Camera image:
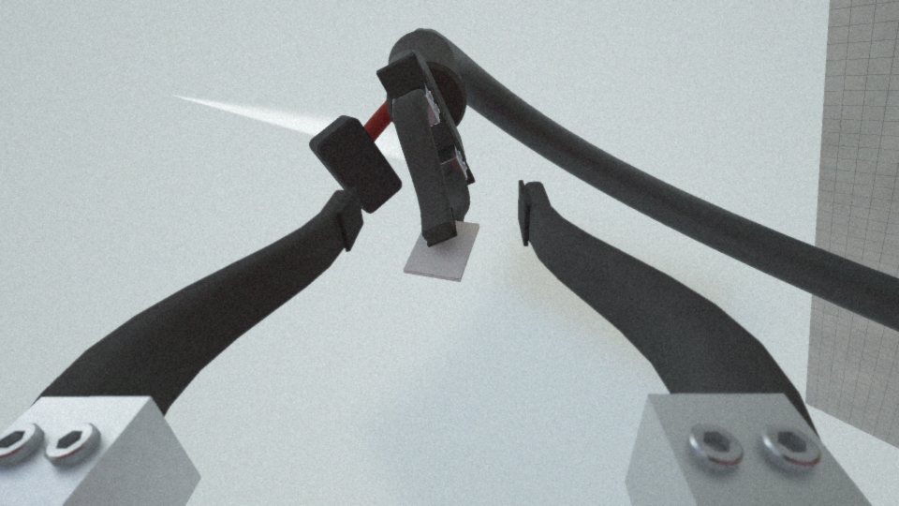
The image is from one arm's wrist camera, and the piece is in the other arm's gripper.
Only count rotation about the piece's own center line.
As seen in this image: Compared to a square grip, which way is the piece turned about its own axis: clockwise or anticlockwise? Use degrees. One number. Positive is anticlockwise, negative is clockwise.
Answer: -17
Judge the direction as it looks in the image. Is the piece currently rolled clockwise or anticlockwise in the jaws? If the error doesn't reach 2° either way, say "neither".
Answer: Clockwise
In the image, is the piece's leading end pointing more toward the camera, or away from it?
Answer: Toward
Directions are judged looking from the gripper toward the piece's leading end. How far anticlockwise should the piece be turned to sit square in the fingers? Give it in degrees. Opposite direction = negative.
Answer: -17
